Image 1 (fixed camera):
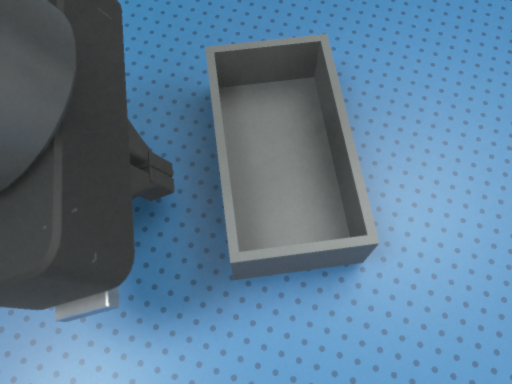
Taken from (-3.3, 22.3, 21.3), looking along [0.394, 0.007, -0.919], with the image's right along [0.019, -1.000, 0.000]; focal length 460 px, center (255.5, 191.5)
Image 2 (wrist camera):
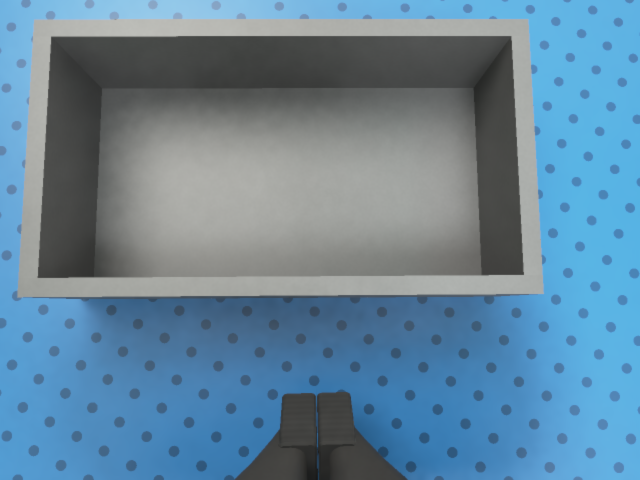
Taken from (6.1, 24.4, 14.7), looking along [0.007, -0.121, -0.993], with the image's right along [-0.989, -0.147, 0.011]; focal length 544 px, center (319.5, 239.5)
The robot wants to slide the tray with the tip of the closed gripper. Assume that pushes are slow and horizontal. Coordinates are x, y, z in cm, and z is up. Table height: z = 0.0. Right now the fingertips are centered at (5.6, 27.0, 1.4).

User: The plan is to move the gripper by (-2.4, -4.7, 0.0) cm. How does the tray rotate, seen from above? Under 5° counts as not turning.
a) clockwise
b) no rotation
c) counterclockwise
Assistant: c
